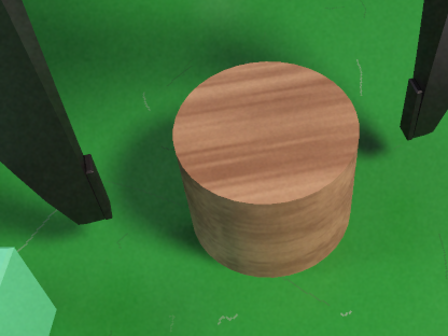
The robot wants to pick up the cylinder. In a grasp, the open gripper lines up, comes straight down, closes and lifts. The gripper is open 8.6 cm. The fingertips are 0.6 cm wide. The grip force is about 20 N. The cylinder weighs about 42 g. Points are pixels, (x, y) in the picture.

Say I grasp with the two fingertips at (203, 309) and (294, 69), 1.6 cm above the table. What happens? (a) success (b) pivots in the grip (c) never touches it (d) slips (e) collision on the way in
a
